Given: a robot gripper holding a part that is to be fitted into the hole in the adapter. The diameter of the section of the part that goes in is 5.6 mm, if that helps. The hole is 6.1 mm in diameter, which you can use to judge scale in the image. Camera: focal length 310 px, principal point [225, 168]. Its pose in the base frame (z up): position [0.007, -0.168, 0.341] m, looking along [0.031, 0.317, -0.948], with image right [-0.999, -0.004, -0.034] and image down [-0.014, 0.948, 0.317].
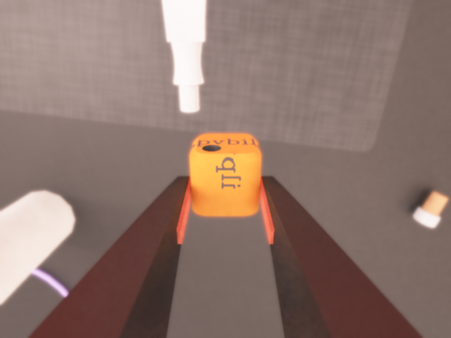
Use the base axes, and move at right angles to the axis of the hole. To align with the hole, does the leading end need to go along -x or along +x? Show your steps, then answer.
Move right ≈ 6.2 mm, along [-0.99, -0.01, -0.12]
Move to the far side ≈ -3.3 mm, along [0.12, -0.11, -0.99]
x: 6.2 × -0.99 + -3.3 × 0.12 = -6.5 mm
Answer: -x
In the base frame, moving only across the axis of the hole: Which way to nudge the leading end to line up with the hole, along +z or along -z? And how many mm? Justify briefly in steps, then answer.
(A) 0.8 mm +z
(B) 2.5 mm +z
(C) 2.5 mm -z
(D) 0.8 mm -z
Move right ≈ 6.2 mm, along [-0.99, -0.01, -0.12]
Move to the far side ≈ -3.3 mm, along [0.12, -0.11, -0.99]
z: 6.2 × -0.12 + -3.3 × -0.99 = 2.5 mm
Answer: B
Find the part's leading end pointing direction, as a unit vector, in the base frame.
[0.00, 0.99, -0.11]
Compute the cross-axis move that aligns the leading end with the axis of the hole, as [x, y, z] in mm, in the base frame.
[-6.5, 0.3, 2.5]
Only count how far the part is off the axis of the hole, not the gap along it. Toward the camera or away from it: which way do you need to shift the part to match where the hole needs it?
Toward
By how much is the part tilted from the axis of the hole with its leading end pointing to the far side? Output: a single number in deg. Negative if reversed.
0
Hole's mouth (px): [211, 148]
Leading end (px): [190, 109]
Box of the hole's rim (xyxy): [201, 144, 221, 151]
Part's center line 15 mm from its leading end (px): [187, 57]
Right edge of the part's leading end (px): [199, 109]
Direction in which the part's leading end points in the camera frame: [0.00, 0.91, 0.42]
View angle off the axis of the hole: 69°
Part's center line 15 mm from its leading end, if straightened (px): [187, 57]
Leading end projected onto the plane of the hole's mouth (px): [191, 145]
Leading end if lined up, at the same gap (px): [210, 112]
